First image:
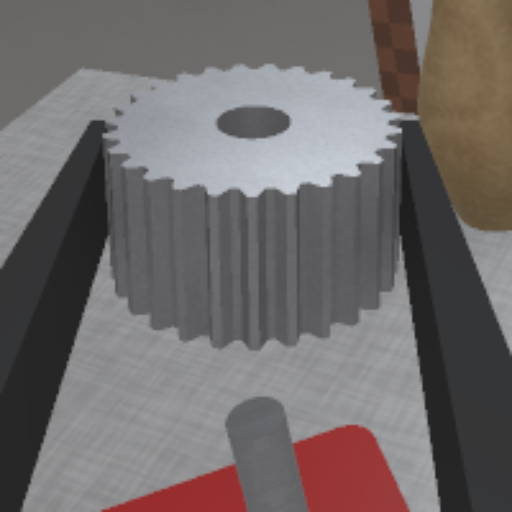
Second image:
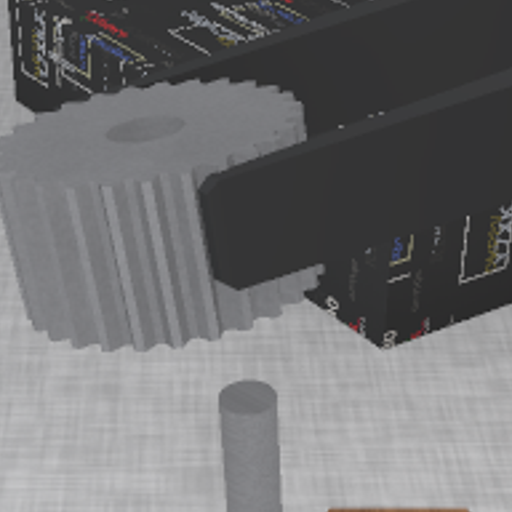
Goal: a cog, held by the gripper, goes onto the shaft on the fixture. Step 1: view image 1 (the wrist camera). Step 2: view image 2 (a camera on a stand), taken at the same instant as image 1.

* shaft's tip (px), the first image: [255, 417]
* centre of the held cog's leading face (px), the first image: [255, 259]
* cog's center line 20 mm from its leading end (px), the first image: [253, 139]
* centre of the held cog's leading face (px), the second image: [175, 284]
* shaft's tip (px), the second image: [247, 397]
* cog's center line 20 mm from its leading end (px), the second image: [149, 149]
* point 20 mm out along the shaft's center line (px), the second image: [240, 286]
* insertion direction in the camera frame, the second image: [0.01, 0.74, 0.67]
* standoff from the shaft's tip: 21.3 mm
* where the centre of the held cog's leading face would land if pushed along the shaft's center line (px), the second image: [186, 403]
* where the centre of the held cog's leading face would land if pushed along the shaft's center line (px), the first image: [283, 375]

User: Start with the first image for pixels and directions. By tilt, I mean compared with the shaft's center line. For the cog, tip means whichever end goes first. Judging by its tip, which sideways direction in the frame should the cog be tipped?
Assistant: Right

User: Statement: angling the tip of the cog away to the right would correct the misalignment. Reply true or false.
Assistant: true

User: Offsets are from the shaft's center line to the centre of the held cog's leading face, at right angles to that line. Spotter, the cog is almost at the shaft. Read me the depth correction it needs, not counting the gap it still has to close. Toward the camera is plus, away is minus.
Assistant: +7.5 mm
